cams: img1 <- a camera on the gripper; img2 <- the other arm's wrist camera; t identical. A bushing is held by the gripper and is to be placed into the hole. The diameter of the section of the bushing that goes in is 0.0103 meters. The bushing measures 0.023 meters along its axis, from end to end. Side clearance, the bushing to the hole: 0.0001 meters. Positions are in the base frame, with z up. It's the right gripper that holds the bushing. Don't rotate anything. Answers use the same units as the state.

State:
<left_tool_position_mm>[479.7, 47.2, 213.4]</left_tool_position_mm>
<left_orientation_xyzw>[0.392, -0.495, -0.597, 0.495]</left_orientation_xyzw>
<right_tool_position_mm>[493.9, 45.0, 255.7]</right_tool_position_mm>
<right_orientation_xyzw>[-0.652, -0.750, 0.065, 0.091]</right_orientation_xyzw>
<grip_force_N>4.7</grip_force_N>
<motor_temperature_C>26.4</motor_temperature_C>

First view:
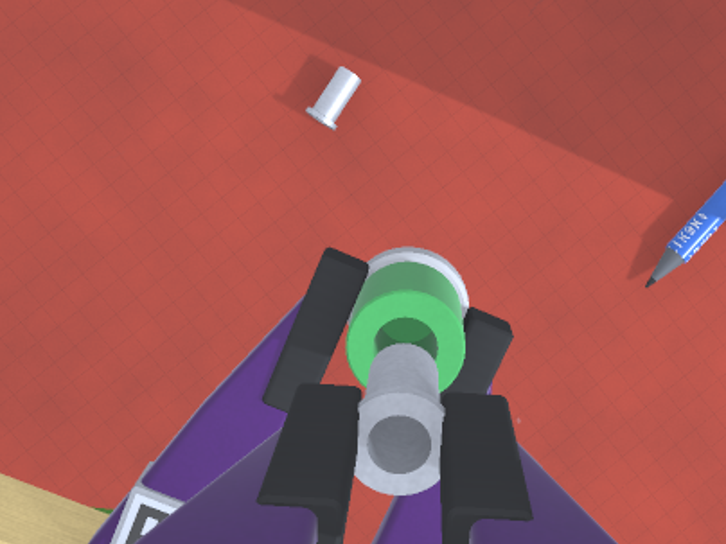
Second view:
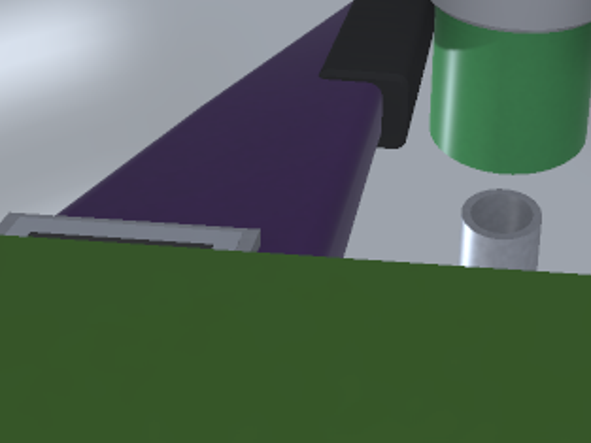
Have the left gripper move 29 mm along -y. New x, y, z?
[479.7, 18.2, 213.4]
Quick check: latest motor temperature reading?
26.4 C
